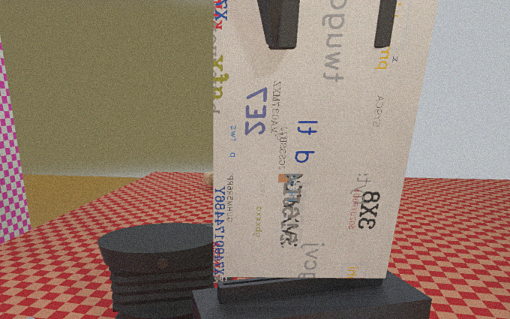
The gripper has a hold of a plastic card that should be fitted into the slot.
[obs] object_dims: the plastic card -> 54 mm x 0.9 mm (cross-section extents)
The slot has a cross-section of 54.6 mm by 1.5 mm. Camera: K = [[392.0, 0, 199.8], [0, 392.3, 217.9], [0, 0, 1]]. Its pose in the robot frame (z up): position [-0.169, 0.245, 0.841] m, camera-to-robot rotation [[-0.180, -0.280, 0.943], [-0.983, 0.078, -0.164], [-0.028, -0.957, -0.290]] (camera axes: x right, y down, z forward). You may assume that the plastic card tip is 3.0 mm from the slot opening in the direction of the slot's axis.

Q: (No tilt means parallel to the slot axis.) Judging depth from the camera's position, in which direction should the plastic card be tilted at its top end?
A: Away from the camera's position
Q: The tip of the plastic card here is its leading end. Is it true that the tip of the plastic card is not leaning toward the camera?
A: Yes
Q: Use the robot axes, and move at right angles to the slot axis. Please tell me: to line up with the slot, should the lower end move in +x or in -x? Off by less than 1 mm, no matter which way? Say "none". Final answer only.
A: +x
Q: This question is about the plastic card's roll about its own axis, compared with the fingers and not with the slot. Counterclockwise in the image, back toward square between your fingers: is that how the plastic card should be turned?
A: Yes
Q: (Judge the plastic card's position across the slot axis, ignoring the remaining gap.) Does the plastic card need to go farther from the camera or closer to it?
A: Farther from the camera, by 7.7 mm.
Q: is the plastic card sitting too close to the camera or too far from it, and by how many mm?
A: too close to the camera, 7.7 mm
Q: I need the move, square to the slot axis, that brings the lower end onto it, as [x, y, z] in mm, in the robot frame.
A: [6.5, -4.4, 0.0]
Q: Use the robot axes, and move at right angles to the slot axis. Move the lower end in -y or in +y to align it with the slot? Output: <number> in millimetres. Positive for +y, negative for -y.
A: -4.4
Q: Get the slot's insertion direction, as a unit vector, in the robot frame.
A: [0.00, 0.00, -1.00]
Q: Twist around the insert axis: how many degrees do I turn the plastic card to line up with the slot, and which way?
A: 12°, counterclockwise
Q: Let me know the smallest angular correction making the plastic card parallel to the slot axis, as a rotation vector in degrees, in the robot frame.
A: [0, 5, 0]
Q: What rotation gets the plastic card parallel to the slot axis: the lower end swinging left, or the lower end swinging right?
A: right
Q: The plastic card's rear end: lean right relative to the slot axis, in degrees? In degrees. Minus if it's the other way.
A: 2
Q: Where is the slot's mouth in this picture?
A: [302, 275]
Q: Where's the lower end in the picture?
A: [298, 277]
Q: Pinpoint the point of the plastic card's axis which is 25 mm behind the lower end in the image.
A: [305, 203]
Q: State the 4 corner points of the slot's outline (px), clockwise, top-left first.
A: [225, 283], [372, 267], [374, 268], [226, 285]
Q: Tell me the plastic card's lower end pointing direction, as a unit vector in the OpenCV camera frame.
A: [0.01, 0.93, 0.38]
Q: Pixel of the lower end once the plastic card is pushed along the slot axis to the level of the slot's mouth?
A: [297, 285]
